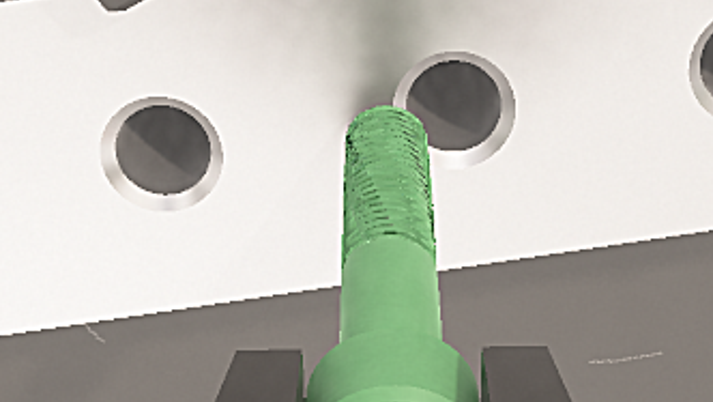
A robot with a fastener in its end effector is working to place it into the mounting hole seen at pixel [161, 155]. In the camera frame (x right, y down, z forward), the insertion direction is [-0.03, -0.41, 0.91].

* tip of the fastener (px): (386, 141)
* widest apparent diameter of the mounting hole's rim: 98 px
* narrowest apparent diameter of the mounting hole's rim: 89 px
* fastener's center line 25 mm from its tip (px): (388, 246)
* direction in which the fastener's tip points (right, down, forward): [-0.04, -0.51, 0.86]
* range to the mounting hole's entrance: 19.3 cm
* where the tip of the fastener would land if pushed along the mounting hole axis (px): (386, 134)
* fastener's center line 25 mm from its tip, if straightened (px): (387, 223)
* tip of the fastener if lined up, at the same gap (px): (158, 163)
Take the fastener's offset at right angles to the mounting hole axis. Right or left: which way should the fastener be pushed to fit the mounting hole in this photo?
It should be pushed to the left.
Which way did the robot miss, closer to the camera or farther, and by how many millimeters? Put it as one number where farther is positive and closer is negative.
-8.0 mm
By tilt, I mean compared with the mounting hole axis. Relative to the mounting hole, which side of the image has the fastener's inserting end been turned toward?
Left
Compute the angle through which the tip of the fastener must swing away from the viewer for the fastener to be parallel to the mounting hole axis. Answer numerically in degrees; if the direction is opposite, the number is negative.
6
